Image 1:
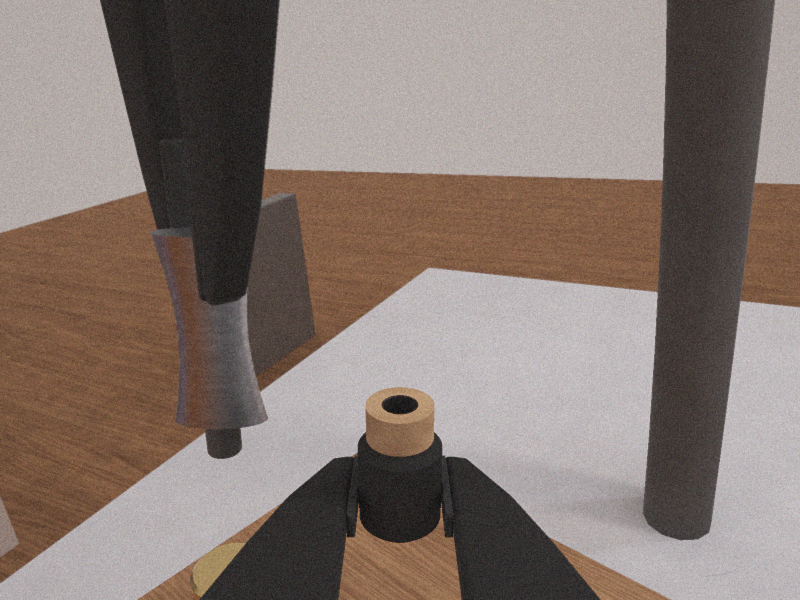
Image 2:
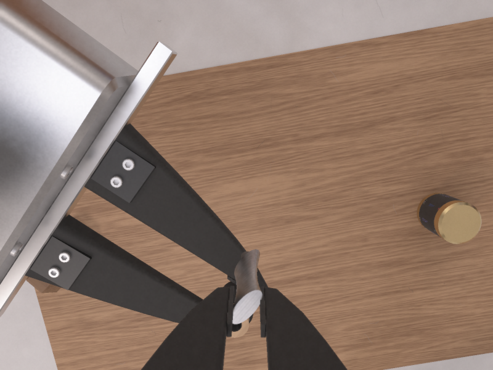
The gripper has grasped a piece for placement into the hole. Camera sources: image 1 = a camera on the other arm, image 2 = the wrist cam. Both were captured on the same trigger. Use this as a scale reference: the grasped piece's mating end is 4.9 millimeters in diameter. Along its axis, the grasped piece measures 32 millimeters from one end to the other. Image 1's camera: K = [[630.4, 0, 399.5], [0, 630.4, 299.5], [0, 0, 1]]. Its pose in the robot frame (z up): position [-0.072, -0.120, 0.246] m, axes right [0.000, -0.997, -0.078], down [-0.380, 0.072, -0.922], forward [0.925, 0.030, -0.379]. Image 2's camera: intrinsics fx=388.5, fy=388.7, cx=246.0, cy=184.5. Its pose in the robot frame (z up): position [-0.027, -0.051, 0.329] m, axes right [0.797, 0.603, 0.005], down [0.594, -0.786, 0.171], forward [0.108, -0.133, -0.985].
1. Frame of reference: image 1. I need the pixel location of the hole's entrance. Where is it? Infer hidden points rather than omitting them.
[400, 404]
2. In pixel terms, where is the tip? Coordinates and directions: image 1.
[225, 449]
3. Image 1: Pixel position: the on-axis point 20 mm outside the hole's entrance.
[400, 290]
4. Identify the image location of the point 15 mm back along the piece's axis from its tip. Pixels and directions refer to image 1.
[215, 355]
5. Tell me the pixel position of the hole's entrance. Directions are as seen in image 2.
[234, 324]
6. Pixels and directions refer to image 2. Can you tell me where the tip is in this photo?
[247, 257]
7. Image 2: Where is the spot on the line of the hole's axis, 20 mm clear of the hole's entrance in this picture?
[229, 359]
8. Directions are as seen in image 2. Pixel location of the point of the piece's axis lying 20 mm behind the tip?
[246, 285]
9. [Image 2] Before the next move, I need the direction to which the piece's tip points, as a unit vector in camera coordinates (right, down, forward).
[0.01, -0.26, 0.97]
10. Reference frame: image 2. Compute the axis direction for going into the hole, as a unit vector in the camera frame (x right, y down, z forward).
[0.04, -0.24, 0.97]
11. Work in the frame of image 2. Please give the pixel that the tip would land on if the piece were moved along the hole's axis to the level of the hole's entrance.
[247, 256]
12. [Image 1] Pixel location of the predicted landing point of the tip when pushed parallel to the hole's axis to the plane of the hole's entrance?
[225, 451]
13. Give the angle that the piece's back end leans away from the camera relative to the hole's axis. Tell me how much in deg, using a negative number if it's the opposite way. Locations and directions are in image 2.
1
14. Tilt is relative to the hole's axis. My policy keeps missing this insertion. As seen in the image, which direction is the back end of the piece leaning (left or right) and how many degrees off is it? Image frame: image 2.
Right, 2 degrees
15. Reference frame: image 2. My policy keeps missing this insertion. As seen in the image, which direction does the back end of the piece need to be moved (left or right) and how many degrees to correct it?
Left, 2 degrees
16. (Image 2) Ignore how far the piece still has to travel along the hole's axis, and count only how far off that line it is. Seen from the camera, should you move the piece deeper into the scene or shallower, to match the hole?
Deeper
